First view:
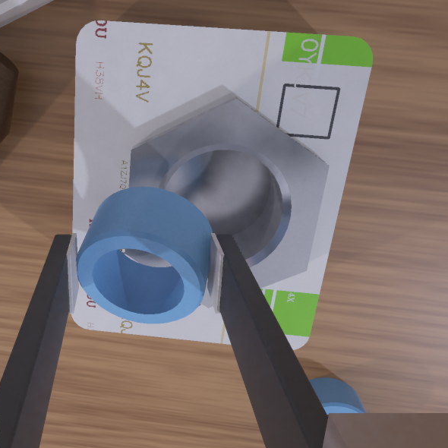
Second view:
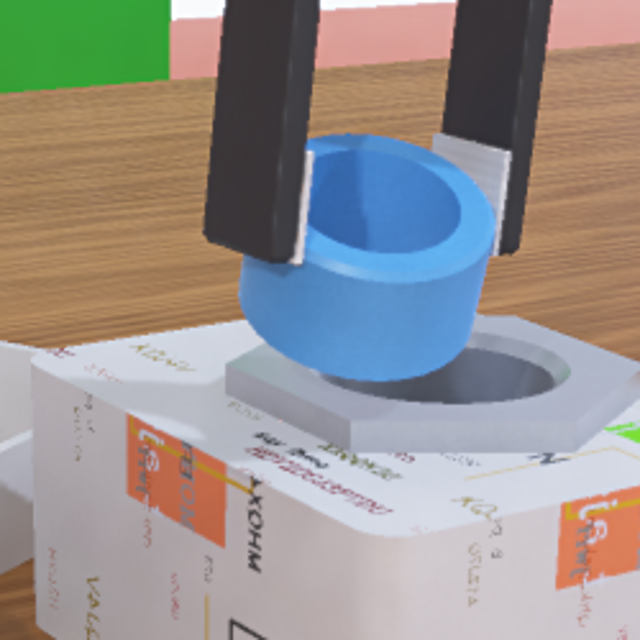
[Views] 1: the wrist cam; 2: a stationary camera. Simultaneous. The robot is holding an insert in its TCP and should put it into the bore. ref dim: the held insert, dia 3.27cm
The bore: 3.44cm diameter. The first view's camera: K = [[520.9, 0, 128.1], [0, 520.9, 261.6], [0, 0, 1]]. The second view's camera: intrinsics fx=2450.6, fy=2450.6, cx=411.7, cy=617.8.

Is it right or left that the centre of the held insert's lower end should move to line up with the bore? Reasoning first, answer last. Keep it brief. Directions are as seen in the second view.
Leading end at (356, 304), bore at (438, 364)
Gap along the axis ≈ 12.5 mm
Pushed straight in, it lands at (353, 391)
Its miss has a component of 83.6 px left
Scale that way ≈ 7.02 px/mm
Offset = 83.6 / 7.02 = 11.9 mm
Answer: right
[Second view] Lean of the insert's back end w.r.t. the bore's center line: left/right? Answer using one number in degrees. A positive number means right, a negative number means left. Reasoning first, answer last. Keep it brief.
Leading end at (356, 304)
10 mm back along its center line: (367, 245)
If it were straight, that would be at (358, 232)
The difference has a component of 9.6 px right
At about 7.38 px/mm, that's 9.6 / 7.38 = 1.3 mm
Its back end leans asin(1.3 / 10) = 7° that way, so its leading end points left
Answer: +7
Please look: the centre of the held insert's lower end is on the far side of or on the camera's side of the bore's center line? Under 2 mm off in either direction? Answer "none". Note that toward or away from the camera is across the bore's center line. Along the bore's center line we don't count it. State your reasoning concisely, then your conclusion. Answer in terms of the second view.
The second view: leading end at (356, 304), bore at (438, 364)
The first view: leading end at (152, 236), bore at (221, 212)
Let g be the gap along the axis, d the offset away from the second view's camera, and s the offset to the right in the second view
s ≈ -11.9 mm
In the second view it looks 7.7 mm out along the axis: 0.96 g + 0.28 d = 7.7
In the first view it looks -19.0 mm across the axis (right is positive): 0.82 d + 0.57 s = -19.0
Solving: g = 12.4 mm, d = -14.9 mm
Answer: camera's side
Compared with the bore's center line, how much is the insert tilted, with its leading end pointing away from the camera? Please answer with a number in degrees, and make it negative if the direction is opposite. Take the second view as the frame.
+22
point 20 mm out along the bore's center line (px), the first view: (226, 236)
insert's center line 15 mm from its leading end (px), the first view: (139, 276)
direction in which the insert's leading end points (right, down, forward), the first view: [0.24, -0.69, 0.68]
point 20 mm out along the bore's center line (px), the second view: (444, 228)
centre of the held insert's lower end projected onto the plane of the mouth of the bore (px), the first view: (155, 221)
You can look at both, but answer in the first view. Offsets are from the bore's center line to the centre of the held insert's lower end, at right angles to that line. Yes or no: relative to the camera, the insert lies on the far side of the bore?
Yes
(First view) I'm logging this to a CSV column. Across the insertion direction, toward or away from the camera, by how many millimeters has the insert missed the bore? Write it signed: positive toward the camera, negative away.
-2.5
